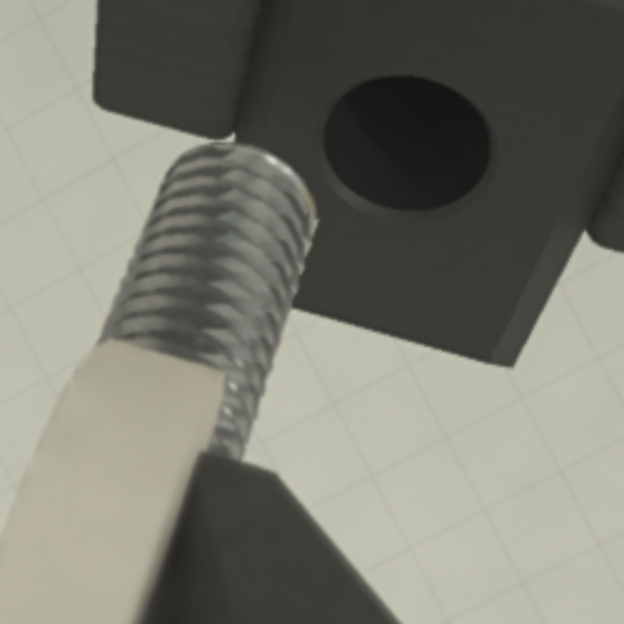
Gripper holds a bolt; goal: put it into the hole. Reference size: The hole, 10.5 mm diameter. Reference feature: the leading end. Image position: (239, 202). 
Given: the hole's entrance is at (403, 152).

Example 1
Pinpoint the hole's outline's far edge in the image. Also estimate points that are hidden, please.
(381, 212)

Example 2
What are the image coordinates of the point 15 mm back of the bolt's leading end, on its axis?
(172, 390)

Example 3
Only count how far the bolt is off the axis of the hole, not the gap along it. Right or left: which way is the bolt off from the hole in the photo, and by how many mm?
Left, 8.7 mm

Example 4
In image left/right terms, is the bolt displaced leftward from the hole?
Yes

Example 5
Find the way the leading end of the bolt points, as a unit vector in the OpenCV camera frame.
[0.29, -0.84, 0.46]

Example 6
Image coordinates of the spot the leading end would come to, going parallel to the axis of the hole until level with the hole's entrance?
(269, 116)

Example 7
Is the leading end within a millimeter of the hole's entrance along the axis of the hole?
no

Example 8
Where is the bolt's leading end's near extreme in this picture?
(254, 143)

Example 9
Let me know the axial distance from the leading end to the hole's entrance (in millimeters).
7.8

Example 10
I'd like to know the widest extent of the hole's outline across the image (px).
169

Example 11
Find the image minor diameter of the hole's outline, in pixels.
133

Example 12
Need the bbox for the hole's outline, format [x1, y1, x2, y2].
[321, 82, 489, 216]

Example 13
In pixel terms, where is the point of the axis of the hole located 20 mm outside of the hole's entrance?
(334, 395)
